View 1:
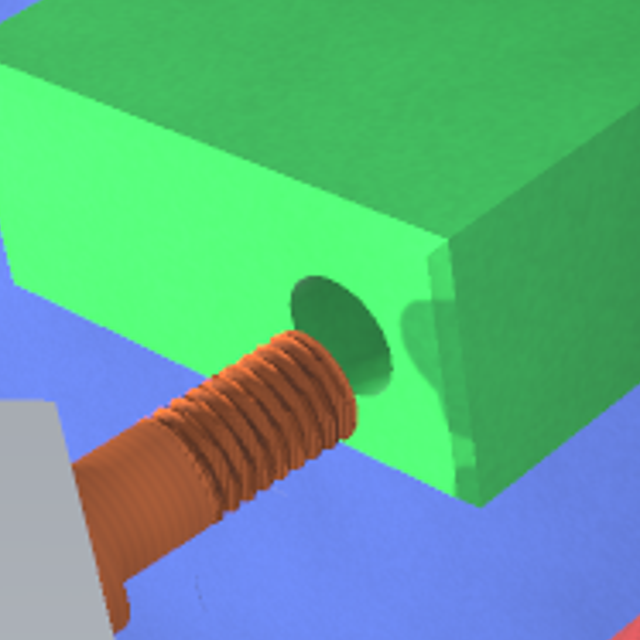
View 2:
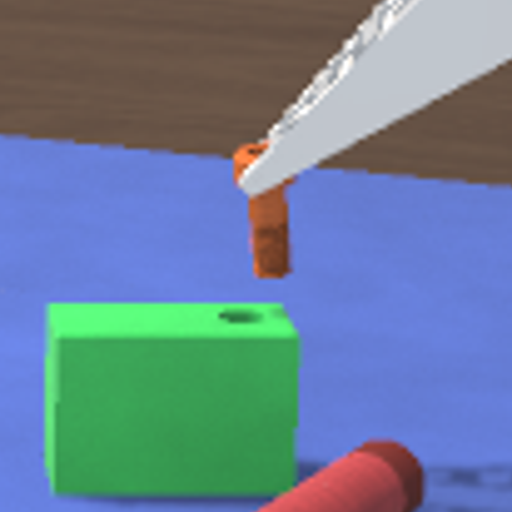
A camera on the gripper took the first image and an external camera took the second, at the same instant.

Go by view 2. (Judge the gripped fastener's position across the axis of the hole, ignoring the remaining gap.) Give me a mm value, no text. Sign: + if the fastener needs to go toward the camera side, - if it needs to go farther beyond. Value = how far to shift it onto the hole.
5
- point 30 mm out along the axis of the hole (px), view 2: [247, 173]
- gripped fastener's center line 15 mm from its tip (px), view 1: [128, 503]
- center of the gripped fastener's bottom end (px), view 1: [320, 381]
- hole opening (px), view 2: [242, 316]
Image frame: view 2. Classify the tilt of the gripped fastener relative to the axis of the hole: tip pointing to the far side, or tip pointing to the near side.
far side
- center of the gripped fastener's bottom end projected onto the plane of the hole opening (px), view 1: [407, 318]
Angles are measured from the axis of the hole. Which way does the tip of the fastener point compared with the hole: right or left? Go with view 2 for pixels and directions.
Right
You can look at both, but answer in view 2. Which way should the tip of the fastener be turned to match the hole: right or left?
Left
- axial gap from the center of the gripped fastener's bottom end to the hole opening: 8 mm
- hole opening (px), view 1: [340, 336]
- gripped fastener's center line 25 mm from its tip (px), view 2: [264, 156]
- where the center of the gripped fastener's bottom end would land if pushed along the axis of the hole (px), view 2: [271, 310]
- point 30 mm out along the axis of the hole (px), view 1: [2, 578]
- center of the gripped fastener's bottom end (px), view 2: [273, 272]
